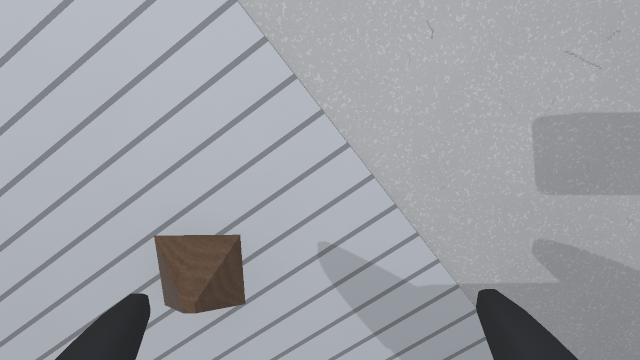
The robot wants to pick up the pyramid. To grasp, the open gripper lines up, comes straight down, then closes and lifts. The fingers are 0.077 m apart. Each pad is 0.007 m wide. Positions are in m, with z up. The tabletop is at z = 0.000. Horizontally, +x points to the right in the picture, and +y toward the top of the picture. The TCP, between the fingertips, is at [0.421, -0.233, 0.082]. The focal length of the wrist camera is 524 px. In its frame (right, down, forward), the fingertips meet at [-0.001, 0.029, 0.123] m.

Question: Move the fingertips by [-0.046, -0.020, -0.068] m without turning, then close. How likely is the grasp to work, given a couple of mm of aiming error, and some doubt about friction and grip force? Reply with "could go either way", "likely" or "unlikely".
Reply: unlikely

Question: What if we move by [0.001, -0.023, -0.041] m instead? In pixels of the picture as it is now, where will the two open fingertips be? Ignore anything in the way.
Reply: [196, 280] and [434, 277]

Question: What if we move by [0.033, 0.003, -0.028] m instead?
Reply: [292, 230] and [563, 227]

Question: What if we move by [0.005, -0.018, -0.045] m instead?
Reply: [212, 262] and [447, 259]

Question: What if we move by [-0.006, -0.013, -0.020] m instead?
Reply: [152, 295] and [427, 292]
